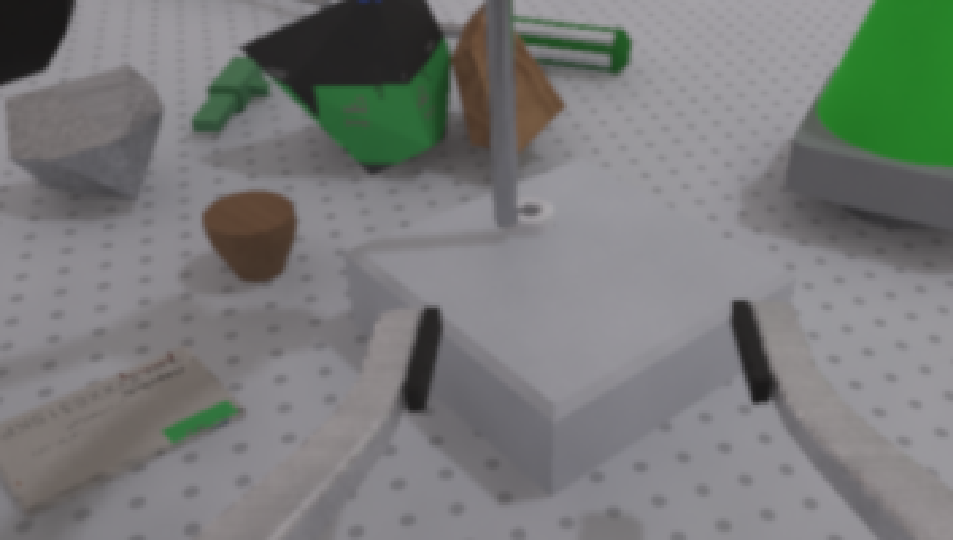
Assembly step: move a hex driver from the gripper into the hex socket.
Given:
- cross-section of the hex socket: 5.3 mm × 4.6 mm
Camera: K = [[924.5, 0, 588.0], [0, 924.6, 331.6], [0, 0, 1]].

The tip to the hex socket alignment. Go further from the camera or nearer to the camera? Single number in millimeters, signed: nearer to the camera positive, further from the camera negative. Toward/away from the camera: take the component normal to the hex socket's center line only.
-6

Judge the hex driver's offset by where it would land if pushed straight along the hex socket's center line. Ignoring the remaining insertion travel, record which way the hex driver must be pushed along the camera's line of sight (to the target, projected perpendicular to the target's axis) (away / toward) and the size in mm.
Away, 6 mm

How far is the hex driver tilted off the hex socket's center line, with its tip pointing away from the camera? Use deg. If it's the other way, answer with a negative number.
1

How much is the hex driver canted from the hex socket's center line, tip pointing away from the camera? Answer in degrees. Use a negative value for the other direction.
1

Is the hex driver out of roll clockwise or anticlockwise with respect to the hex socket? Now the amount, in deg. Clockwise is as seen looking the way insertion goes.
Unclear from this view: somewhere between 9 degrees clockwise and 43 degrees anticlockwise. I'd look again from closer, or from another side.

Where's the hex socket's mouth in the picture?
(529, 209)

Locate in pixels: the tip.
(506, 222)

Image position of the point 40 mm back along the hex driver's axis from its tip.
(499, 30)

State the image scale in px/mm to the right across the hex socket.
4.8

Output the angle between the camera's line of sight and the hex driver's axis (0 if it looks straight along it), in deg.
58 degrees

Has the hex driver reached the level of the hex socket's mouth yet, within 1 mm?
yes

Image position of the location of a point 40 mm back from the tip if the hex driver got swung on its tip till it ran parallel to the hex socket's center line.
(504, 29)

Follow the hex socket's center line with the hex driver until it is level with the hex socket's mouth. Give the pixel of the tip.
(506, 222)
